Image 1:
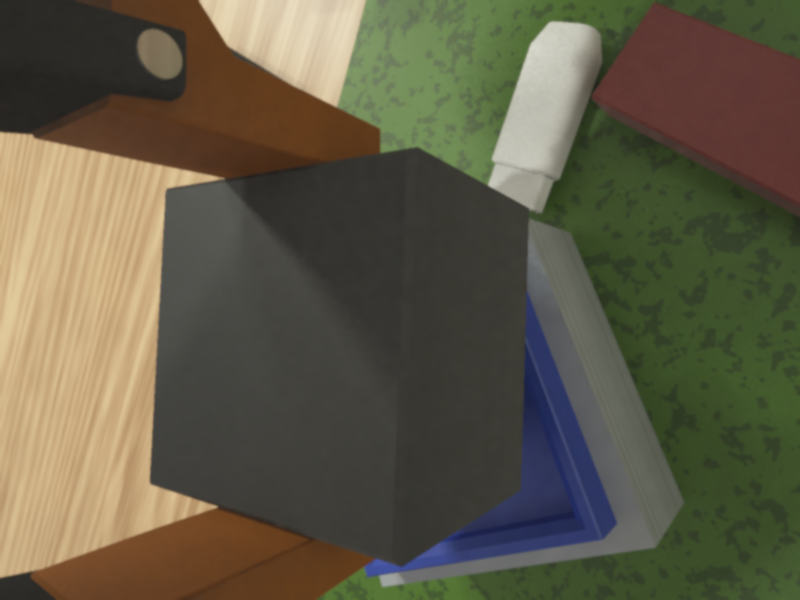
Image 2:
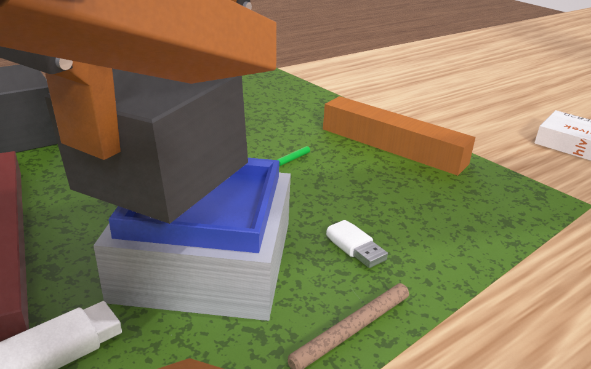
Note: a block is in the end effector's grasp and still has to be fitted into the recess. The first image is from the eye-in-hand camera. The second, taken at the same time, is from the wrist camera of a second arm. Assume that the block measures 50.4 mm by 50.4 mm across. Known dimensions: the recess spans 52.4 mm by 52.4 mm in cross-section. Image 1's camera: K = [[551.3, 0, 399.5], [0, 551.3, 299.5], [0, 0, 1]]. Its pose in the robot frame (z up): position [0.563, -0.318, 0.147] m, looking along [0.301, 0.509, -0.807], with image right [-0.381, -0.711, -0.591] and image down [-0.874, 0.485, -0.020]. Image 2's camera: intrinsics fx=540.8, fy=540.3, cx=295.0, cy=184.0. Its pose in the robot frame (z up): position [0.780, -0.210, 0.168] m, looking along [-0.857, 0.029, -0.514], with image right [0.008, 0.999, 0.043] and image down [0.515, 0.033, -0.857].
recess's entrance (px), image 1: (423, 423)
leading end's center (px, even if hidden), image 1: (408, 340)
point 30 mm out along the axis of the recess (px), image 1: (333, 449)
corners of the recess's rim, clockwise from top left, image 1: (316, 352), (480, 271), (572, 520), (374, 557)
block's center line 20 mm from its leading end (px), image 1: (347, 341)
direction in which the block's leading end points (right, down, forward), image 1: [0.55, 0.05, 0.84]
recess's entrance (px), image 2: (202, 186)
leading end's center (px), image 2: (162, 177)
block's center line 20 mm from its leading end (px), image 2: (155, 133)
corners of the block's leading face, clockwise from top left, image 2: (74, 190), (157, 141), (245, 164), (169, 223)
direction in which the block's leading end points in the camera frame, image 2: [0.02, 0.86, 0.52]
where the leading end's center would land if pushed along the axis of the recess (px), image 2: (165, 203)
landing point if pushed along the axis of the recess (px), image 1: (441, 338)
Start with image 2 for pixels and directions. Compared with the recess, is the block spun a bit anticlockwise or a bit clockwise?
clockwise
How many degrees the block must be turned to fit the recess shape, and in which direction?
23° counterclockwise
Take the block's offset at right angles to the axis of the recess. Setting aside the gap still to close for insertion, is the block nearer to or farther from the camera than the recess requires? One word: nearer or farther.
nearer
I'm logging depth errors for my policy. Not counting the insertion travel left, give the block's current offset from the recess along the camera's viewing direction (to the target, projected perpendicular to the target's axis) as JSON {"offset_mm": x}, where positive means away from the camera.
{"offset_mm": -12}
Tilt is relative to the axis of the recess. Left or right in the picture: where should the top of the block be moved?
Right
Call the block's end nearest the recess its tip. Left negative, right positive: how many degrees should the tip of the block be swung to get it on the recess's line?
-4°
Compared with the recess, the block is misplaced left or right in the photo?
Left
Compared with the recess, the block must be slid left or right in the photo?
Right
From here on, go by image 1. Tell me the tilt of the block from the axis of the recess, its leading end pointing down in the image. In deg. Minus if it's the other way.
+1
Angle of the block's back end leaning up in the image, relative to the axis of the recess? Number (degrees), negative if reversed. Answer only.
+1
